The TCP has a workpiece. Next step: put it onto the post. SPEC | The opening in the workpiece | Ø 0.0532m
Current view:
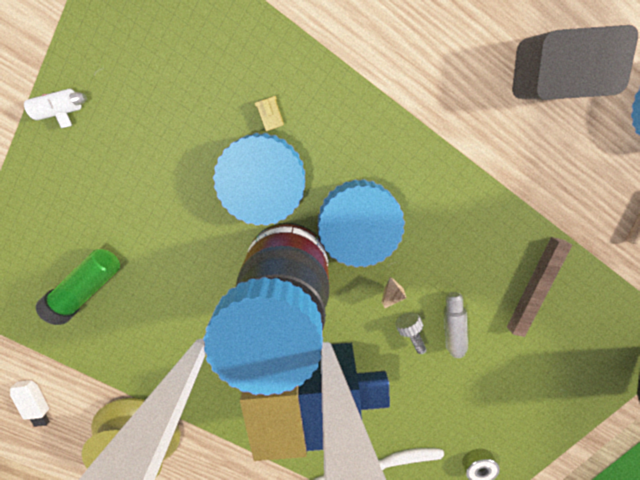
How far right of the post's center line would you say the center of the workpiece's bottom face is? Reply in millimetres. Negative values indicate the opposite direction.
-4.9
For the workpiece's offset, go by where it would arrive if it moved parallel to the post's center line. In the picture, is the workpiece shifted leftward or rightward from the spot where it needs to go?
It's shifted leftward.
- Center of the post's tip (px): (278, 317)
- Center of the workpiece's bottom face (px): (267, 325)
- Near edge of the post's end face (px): (285, 277)
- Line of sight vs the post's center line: 33.2 degrees
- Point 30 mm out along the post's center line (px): (273, 352)
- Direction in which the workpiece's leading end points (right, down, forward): [-0.01, -0.36, 0.93]
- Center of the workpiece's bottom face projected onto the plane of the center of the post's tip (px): (269, 317)
